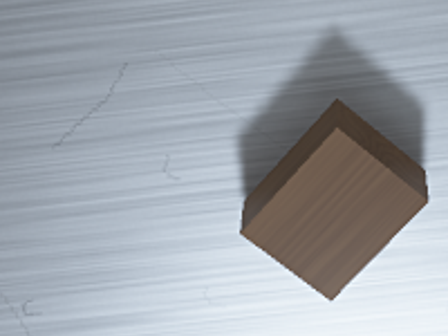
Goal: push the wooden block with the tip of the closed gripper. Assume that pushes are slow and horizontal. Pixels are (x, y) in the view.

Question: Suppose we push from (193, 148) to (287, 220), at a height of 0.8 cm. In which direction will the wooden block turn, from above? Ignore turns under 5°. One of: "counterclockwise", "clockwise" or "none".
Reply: counterclockwise
